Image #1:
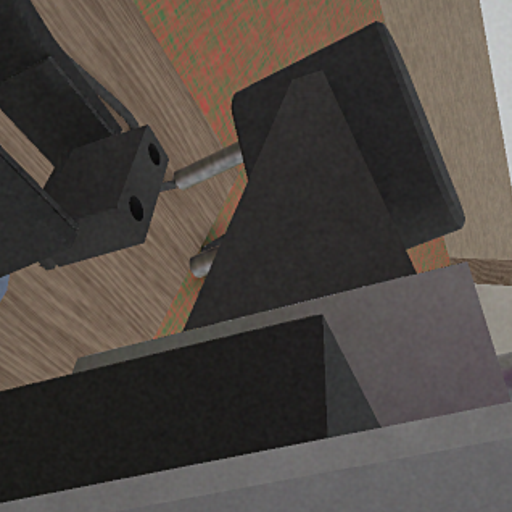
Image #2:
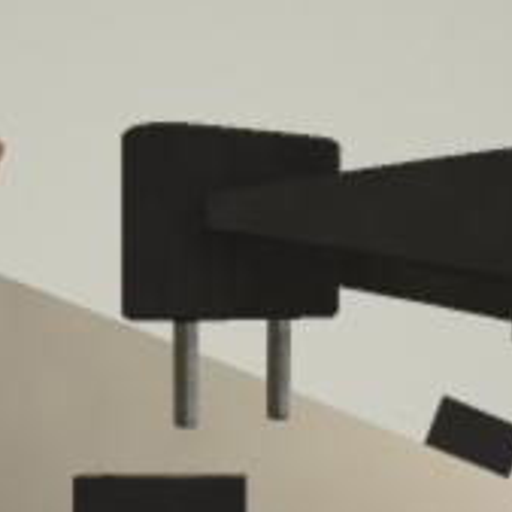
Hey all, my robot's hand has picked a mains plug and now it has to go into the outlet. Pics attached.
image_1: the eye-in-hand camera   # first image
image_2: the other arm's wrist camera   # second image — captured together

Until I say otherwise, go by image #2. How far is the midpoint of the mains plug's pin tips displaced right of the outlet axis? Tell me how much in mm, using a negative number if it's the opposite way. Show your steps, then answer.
Leading end at x=233, y=422, outlet at x=161, y=475
Gap along the axis ≈ 9.2 mm
Pushed straight in, it lands at x=233, y=474
Its miss has a component of 71.8 px right
Scale that way ≈ 5.67 px/mm
Offset = 71.8 / 5.67 = 12.7 mm
Answer: 12.7

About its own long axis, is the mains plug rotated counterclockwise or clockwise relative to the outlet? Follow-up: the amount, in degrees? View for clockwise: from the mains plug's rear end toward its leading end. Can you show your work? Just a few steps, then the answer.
Across its leading end, its midline runs from x=175, y=427 to x=287, y=418
Matched to the outlet, that would run from x=168, y=422 to x=297, y=423
So it's rolled about 31° counterclockwise
Answer: Counterclockwise, 31°

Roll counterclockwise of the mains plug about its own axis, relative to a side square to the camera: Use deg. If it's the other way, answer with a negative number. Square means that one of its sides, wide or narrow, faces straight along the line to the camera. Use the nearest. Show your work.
Across its leading end, its midline runs from x=175, y=427 to x=287, y=418
Square to the camera, that would run from x=168, y=422 to x=297, y=423
So it's rolled about 30° counterclockwise
Answer: 30

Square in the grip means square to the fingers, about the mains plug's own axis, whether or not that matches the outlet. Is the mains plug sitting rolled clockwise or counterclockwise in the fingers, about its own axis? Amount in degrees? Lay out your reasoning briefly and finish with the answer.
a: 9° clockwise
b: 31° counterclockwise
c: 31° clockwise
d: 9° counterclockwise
Across its leading end, its midline runs from x=175, y=427 to x=287, y=418
Square in the fingers, that would run from x=168, y=422 to x=297, y=423
So it's rolled about 31° counterclockwise
Answer: b

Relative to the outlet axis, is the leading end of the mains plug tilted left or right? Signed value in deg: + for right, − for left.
0

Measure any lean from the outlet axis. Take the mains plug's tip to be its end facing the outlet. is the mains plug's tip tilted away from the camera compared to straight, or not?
yes

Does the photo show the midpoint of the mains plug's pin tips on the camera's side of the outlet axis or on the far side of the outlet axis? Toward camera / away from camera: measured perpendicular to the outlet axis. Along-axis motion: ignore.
Far side

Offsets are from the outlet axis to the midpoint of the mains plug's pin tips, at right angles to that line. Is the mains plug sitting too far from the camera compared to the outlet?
Yes
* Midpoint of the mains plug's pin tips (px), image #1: x=185, y=223
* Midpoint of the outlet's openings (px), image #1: x=146, y=179
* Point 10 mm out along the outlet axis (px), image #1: x=187, y=167
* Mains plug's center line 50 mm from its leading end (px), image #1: x=417, y=119
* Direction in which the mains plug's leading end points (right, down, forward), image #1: [-0.88, 0.39, 0.29]
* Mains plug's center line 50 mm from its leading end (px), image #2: x=235, y=139
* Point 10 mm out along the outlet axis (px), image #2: x=161, y=417
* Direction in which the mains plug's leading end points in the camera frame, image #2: [-0.01, 0.99, 0.16]
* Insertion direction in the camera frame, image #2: [0.00, 1.00, 0.00]
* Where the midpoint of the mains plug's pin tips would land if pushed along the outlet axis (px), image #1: x=145, y=235
